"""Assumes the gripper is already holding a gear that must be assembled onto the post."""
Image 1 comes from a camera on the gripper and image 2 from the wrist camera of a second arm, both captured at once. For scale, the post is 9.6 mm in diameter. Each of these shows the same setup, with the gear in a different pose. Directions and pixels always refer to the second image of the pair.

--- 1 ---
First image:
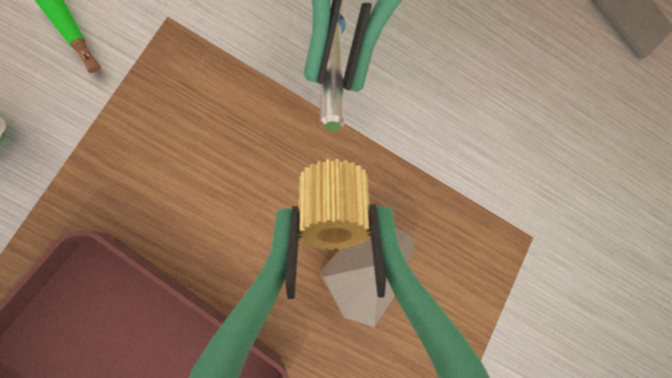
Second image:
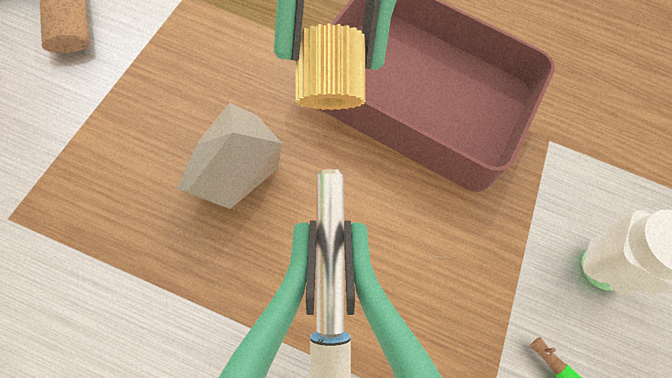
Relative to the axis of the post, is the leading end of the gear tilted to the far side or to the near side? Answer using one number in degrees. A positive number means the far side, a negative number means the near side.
0
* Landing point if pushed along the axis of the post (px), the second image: [330, 170]
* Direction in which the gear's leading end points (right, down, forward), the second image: [0.00, 1.00, -0.02]

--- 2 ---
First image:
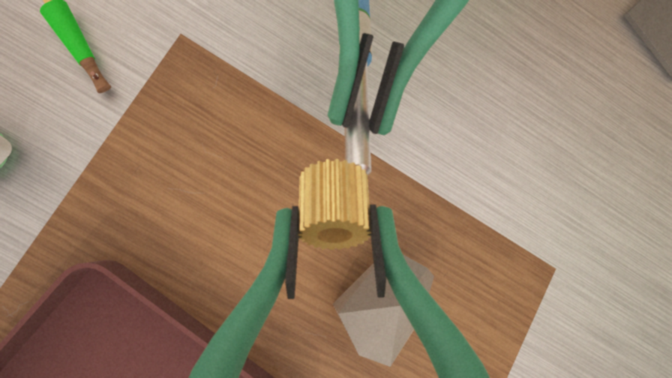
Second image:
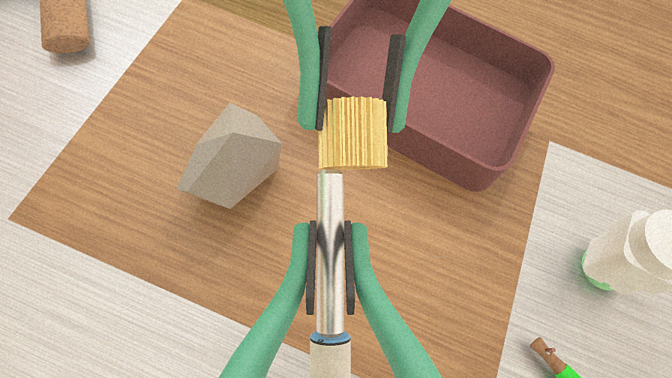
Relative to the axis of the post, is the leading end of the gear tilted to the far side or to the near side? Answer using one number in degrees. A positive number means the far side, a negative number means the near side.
1
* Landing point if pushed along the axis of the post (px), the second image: [353, 170]
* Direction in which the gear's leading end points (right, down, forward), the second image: [0.02, 1.00, 0.00]

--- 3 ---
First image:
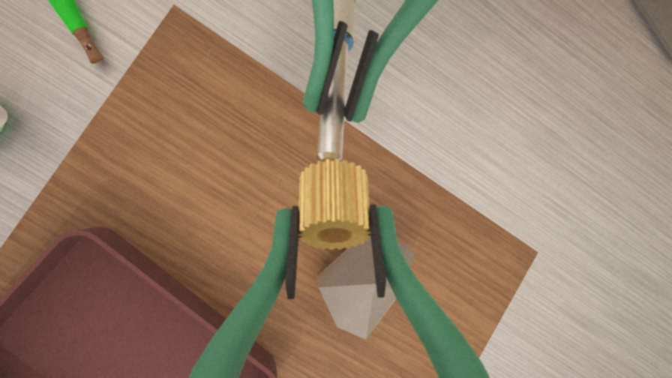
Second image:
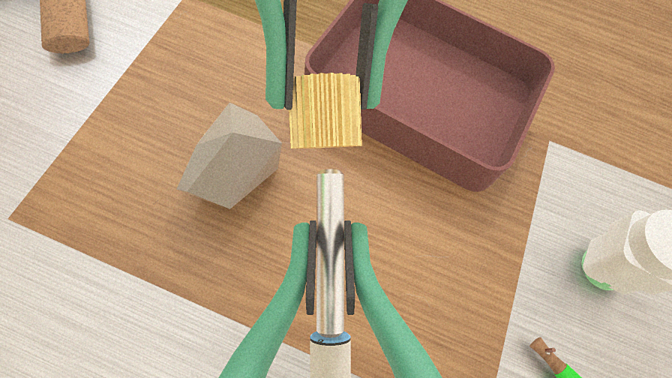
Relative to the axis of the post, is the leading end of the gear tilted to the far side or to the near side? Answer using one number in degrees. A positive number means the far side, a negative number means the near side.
6
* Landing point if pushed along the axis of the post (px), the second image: [326, 169]
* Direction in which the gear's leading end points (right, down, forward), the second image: [0.04, 0.99, 0.09]

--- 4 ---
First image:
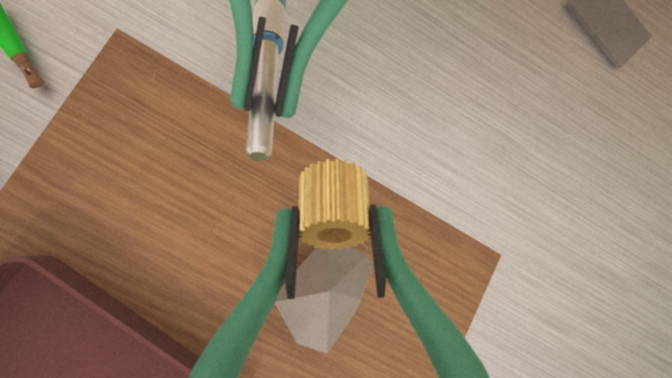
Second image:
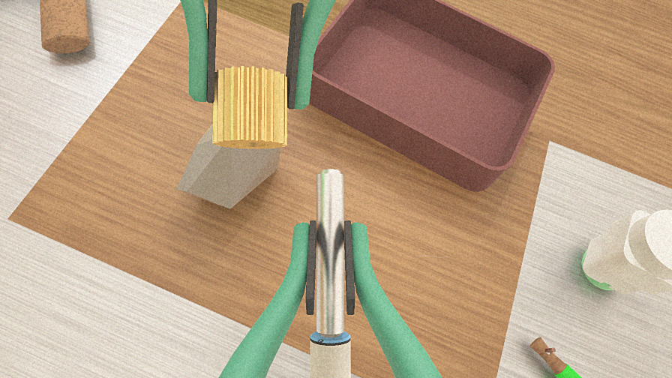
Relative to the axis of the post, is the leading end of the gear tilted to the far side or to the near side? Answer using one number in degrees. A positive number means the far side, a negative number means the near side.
0
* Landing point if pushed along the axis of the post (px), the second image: [250, 168]
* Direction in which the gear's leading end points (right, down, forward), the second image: [0.00, 1.00, -0.01]

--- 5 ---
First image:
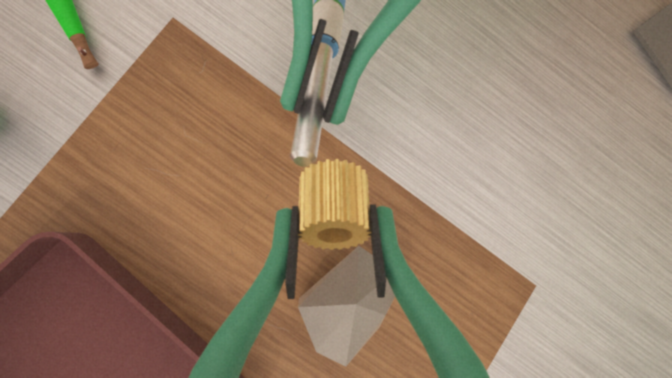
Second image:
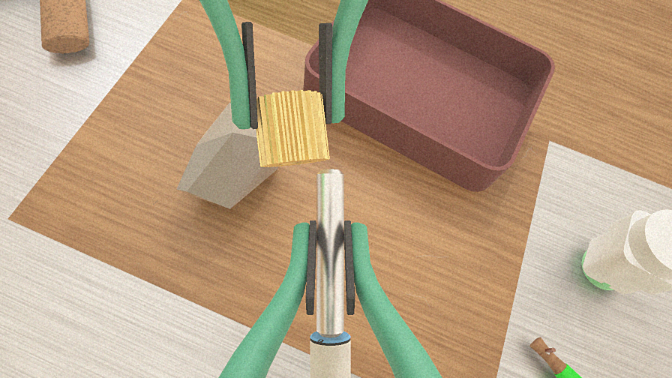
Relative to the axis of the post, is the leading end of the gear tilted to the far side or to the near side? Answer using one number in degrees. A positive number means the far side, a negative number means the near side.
2
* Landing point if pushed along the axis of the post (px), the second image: [295, 170]
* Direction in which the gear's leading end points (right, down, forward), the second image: [0.12, 0.99, 0.02]
